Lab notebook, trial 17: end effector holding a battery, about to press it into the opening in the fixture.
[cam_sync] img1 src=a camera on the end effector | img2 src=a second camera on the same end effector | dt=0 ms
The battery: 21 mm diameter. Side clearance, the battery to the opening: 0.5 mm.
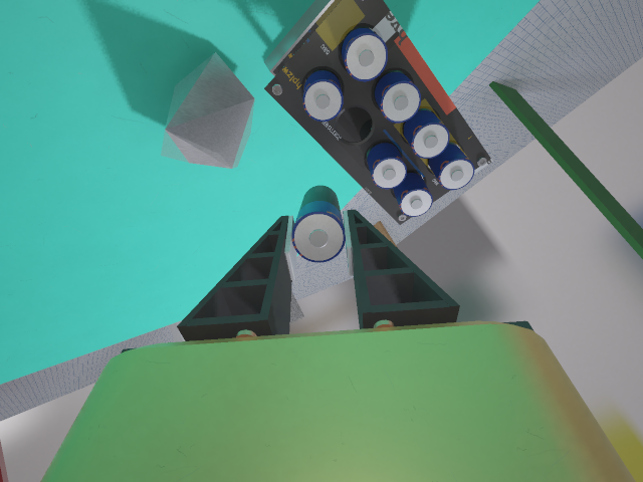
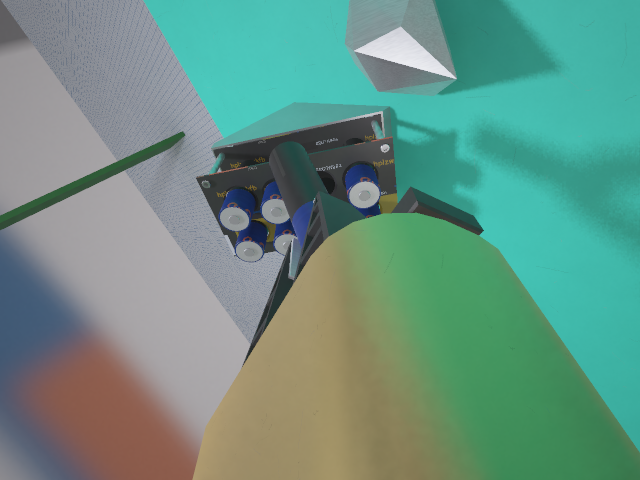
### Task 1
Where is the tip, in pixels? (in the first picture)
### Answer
(320, 202)

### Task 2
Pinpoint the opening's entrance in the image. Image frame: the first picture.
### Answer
(354, 126)

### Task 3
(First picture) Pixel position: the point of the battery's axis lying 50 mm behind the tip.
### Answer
(319, 224)

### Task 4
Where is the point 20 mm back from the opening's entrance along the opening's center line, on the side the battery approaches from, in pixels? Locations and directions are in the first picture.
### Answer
(357, 138)

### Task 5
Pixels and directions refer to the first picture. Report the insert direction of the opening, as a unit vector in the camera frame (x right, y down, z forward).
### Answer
[-0.01, -0.61, 0.79]

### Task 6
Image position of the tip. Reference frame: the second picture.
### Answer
(287, 158)

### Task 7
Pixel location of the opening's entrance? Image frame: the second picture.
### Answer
(319, 185)

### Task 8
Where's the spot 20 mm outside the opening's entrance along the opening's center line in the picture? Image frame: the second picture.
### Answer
(319, 200)

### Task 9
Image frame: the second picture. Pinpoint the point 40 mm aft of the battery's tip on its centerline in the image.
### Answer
(309, 206)

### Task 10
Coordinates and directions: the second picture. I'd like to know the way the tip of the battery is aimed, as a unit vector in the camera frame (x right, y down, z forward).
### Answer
[-0.31, -0.70, 0.64]

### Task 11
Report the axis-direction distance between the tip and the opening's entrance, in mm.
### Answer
34.9 mm

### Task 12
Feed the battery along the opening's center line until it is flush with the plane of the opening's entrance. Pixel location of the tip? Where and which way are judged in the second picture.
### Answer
(291, 135)

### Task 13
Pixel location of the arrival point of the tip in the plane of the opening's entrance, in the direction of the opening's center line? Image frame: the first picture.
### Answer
(320, 175)

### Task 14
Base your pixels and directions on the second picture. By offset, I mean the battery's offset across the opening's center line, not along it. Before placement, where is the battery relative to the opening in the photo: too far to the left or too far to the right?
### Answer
It's too far to the left.

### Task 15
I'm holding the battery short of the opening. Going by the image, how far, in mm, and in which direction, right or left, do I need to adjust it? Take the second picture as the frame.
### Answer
20.0 mm, right

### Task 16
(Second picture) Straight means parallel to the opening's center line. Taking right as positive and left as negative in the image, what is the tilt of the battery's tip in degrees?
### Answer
-18.4°

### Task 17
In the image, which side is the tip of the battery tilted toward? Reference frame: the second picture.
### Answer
Left

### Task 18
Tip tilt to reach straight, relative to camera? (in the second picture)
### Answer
8.8° away from the camera.

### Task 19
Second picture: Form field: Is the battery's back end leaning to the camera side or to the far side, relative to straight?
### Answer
The back end leans 8.8° to the far side.

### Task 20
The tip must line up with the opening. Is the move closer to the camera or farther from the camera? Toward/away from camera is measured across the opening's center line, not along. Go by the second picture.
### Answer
farther

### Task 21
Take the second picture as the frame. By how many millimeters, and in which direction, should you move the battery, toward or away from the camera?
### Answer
34.3 mm away from the camera
